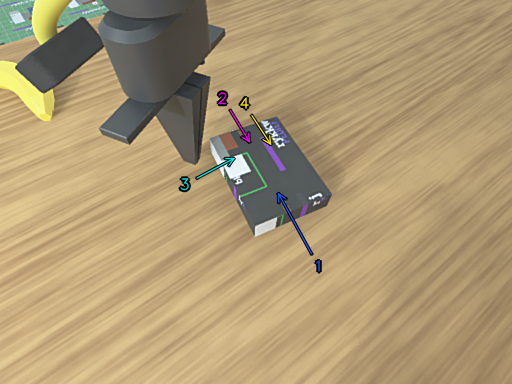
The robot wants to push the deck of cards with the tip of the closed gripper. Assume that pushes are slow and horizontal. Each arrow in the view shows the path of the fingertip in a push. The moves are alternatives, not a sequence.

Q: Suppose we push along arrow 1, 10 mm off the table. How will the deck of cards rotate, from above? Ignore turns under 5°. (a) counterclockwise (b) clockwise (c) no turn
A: c

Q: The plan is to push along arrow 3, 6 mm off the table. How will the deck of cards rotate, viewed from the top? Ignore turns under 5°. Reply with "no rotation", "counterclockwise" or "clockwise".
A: clockwise

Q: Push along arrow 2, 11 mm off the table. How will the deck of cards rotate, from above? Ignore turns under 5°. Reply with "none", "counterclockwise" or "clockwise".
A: none
